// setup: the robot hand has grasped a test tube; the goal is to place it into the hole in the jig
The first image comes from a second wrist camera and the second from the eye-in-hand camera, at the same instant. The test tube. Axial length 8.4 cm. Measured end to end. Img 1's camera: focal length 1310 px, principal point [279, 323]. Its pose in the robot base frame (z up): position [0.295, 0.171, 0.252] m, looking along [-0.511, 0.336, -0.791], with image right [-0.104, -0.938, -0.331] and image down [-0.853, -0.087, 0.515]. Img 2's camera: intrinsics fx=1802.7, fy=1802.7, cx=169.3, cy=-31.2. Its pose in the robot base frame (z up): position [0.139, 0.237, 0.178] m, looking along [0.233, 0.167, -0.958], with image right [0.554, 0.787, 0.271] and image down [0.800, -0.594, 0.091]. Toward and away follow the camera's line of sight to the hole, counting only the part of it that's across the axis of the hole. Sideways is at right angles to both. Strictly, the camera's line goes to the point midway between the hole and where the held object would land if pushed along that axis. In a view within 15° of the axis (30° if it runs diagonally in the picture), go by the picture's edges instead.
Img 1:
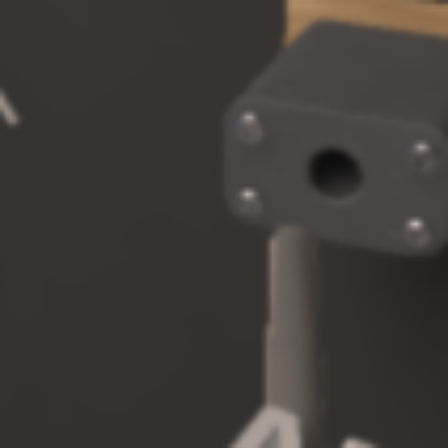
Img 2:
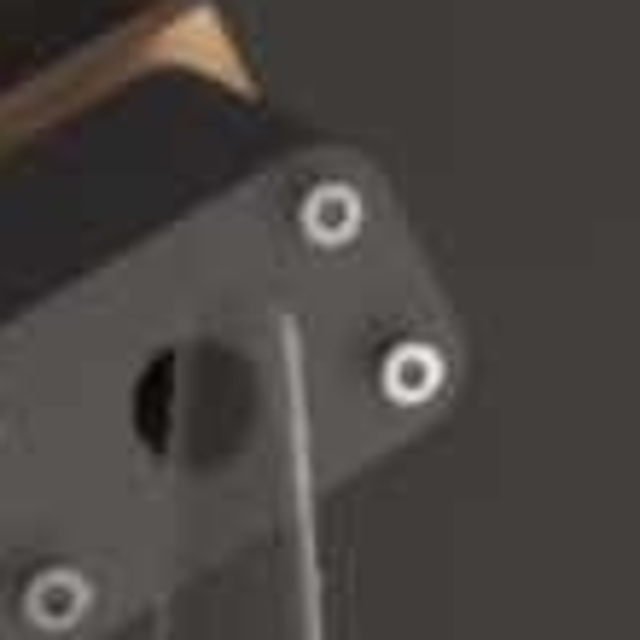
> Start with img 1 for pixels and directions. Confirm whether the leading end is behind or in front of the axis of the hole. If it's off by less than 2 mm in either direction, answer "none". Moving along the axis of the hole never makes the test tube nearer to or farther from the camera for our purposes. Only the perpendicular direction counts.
behind

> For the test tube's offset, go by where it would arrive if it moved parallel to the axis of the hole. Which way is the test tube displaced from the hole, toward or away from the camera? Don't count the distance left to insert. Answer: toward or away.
away

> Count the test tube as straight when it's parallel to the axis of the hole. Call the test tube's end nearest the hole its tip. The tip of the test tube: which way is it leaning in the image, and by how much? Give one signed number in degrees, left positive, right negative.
17.5°

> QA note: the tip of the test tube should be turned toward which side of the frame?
Right
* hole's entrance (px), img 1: [334, 176]
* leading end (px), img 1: [293, 244]
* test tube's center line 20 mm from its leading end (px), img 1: [294, 308]
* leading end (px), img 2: [237, 341]
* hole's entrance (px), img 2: [195, 404]
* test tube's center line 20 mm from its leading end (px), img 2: [237, 492]
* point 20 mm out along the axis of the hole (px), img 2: [284, 504]
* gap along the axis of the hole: 12.2 mm
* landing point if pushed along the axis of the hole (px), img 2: [186, 294]
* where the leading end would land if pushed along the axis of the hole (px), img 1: [315, 212]

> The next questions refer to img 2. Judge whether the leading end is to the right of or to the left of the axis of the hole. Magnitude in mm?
0.7 mm left

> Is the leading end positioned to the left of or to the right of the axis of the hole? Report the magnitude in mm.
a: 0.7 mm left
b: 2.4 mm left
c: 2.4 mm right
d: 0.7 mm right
a
